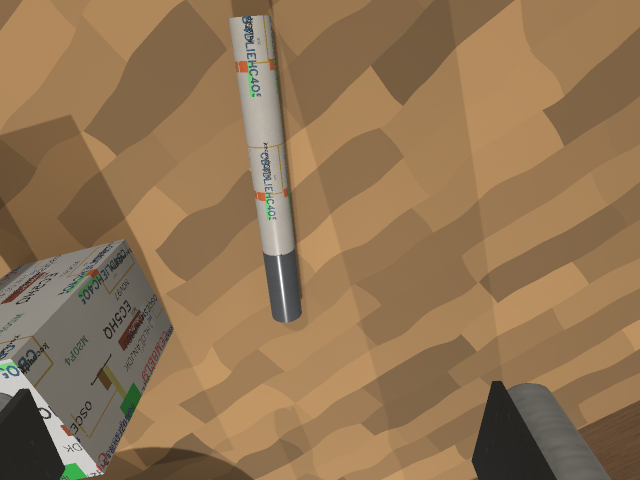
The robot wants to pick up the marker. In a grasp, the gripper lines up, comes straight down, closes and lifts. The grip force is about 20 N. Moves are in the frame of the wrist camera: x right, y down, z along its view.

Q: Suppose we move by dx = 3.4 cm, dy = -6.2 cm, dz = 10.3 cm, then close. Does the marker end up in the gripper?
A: No.

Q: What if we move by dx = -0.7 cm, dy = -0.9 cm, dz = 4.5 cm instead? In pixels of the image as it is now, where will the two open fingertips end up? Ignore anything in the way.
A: (125, 333) and (402, 329)

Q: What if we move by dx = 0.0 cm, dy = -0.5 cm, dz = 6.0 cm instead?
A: (165, 335) and (412, 332)
